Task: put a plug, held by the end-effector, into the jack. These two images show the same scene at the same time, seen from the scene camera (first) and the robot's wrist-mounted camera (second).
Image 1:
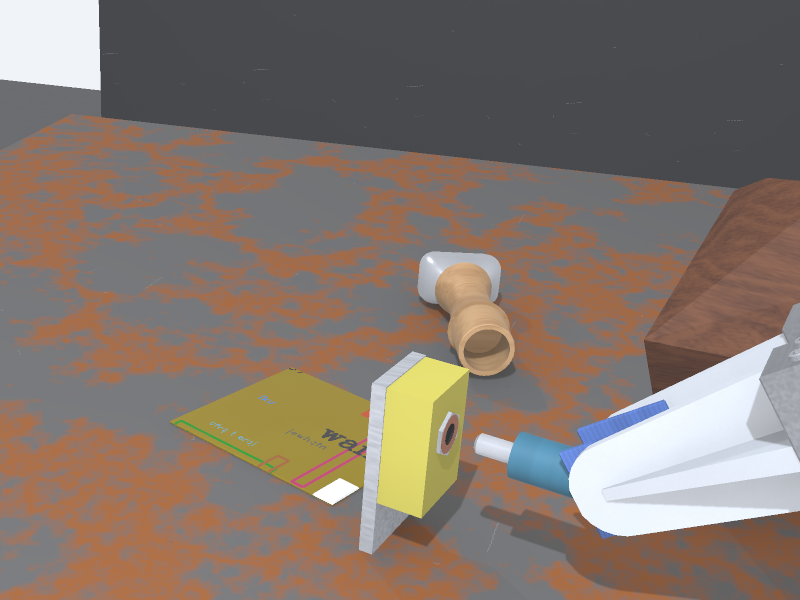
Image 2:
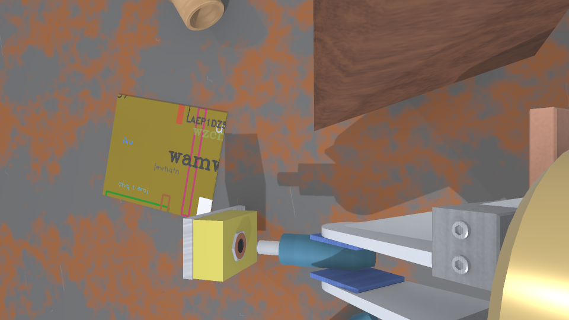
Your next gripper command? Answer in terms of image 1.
It's lined up and straight, so guide it straight in.
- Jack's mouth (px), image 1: (449, 434)
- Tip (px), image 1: (476, 442)
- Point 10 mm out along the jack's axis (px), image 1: (484, 445)
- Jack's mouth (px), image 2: (240, 245)
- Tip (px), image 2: (258, 246)
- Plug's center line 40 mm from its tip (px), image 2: (356, 254)
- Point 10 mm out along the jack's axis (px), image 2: (263, 247)
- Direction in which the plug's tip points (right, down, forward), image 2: [-0.95, 0.00, 0.32]
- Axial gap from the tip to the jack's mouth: 0.008 m
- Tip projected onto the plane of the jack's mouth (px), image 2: (240, 245)
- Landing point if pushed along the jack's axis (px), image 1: (449, 434)
